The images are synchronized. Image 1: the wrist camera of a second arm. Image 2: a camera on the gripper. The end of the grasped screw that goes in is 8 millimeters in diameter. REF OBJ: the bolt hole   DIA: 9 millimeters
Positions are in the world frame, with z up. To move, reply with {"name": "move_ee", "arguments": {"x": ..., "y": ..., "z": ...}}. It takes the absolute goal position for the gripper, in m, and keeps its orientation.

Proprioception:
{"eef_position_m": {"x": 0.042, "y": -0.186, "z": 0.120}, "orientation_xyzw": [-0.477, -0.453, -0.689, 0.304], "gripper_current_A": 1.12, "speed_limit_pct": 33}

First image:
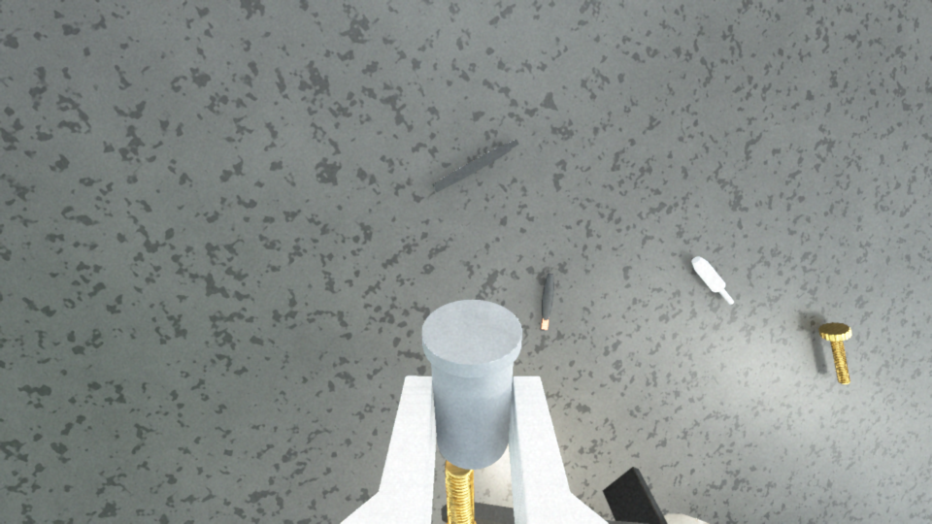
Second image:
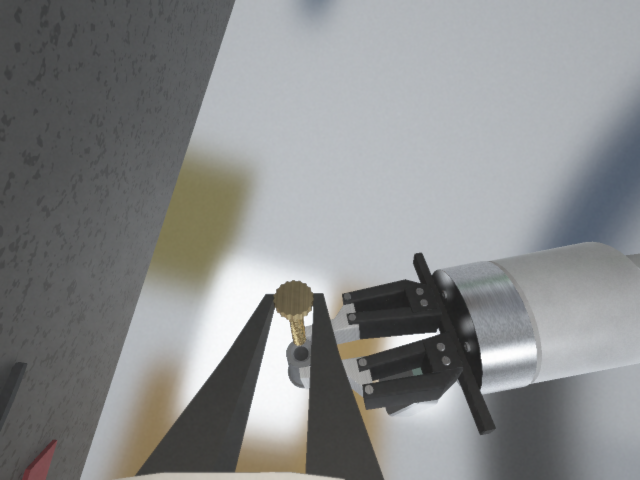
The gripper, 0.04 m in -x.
{"name": "move_ee", "arguments": {"x": 0.002, "y": -0.186, "z": 0.120}}
